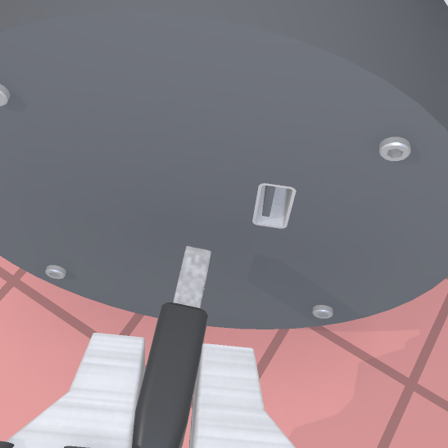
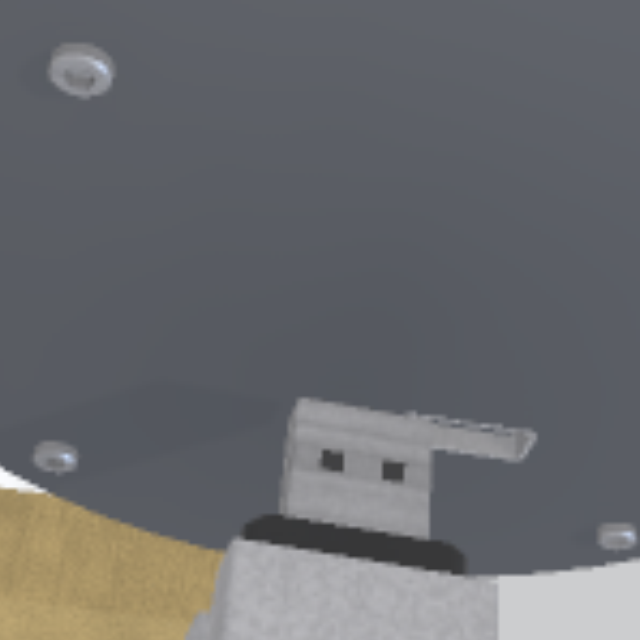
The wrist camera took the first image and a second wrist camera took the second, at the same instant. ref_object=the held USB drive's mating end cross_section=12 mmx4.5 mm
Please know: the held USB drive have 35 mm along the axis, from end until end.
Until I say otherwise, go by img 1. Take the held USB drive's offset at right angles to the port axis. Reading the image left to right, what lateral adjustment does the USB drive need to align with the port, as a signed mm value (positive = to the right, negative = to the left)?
+12.0 mm
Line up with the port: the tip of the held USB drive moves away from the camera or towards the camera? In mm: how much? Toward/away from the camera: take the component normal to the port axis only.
12.2 mm towards
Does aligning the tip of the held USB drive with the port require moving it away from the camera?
no
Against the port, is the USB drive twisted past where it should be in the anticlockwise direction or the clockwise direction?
clockwise
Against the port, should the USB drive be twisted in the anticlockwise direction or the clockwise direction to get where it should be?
anticlockwise
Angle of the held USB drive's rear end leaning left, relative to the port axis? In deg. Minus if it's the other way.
+2
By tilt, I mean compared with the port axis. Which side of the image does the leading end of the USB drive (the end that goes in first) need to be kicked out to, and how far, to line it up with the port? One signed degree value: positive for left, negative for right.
2°
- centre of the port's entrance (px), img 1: [273, 206]
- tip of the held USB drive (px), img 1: [196, 262]
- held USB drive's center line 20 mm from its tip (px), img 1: [172, 370]
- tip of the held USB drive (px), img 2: [360, 419]
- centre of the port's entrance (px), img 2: [463, 437]
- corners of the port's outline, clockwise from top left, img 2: [406, 415], [532, 434], [518, 458], [394, 440]
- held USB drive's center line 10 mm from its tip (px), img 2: [353, 526]
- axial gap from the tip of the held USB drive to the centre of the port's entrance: 6.5 mm
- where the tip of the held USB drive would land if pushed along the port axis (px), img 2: [365, 355]
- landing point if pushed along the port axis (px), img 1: [202, 231]
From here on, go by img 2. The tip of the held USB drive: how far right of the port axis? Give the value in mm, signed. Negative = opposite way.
-9.5
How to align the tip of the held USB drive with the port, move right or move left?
right
